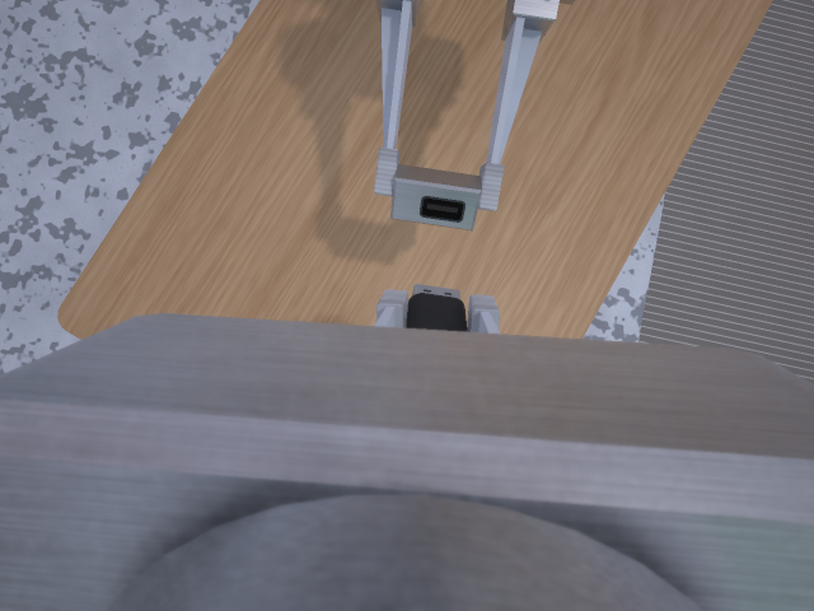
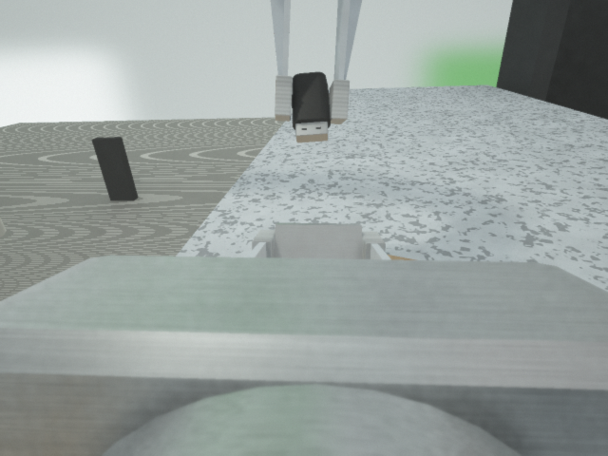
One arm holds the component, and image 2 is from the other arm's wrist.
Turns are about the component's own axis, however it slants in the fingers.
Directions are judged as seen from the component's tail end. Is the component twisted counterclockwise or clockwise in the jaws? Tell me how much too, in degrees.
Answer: Clockwise, 9°
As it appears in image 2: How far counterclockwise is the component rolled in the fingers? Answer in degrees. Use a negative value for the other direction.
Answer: 9
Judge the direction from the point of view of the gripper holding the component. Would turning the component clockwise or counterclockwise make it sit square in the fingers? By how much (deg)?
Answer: Counterclockwise, 9°
